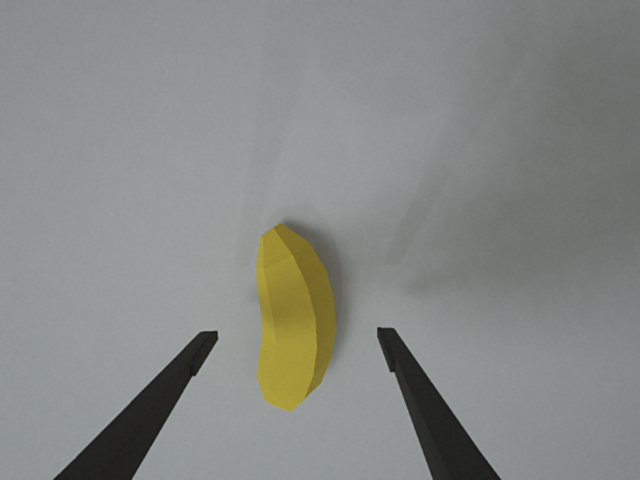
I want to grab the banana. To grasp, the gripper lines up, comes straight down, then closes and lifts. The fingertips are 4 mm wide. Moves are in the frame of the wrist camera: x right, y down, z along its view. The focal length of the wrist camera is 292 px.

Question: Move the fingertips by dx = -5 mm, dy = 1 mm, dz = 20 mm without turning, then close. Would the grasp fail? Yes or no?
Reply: No

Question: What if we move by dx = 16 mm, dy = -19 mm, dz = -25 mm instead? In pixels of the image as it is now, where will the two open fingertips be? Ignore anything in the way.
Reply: (240, 301) and (440, 297)

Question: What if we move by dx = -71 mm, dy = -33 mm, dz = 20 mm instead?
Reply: (83, 251) and (219, 249)

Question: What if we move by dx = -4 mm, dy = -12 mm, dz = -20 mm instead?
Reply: (187, 318) and (377, 314)
